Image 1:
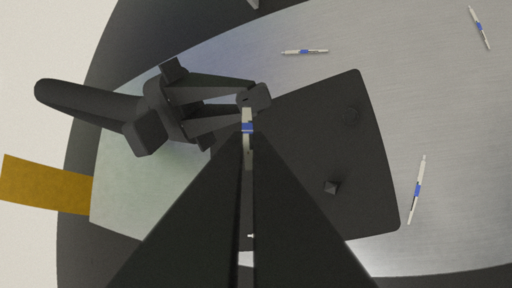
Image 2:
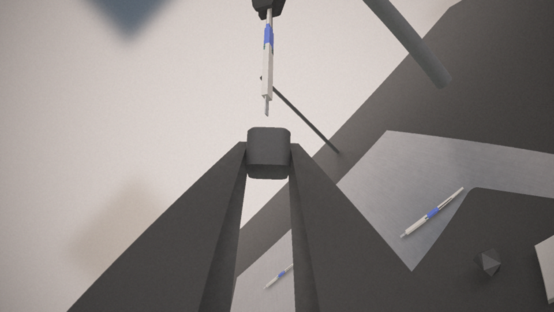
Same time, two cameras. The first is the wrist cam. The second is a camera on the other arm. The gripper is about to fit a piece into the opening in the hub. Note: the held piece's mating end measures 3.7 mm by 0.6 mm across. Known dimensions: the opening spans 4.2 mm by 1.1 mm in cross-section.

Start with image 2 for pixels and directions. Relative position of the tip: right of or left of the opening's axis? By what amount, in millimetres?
right, 3 mm
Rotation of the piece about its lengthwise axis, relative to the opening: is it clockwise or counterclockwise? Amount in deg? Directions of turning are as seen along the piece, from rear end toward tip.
Unclear from this view: somewhere between 57° clockwise and 7° clockwise. A closer look or another angle would help.
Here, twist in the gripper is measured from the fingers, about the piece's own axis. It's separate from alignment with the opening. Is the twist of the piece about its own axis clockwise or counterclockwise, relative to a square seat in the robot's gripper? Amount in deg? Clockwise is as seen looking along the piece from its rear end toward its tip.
Unclear from this view: somewhere between 8° clockwise and 42° counterclockwise. A closer look or another angle would help.
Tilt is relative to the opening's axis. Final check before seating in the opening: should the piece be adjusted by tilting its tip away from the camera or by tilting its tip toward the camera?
It should be adjusted by tilting its tip 2° away from the camera.
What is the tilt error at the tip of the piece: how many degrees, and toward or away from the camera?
2° toward the camera
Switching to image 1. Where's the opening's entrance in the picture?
(245, 99)
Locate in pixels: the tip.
(246, 105)
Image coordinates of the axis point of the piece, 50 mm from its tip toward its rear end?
(247, 131)
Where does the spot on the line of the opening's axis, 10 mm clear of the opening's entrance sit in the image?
(245, 103)
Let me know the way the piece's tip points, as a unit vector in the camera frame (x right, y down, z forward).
[-0.04, -0.41, 0.91]
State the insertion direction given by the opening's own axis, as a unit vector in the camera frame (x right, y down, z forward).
[-0.02, -0.43, 0.90]
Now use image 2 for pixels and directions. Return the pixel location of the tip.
(266, 115)
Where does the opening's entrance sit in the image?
(259, 132)
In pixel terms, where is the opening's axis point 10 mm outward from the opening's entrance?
(260, 112)
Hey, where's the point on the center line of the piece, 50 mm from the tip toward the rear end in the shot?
(269, 33)
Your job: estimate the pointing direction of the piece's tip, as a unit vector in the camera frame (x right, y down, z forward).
[-0.01, 0.94, -0.34]
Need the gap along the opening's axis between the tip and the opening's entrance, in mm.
9 mm
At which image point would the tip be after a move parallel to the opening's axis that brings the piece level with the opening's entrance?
(265, 133)
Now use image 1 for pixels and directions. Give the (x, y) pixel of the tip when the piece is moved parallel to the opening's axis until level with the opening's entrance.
(246, 102)
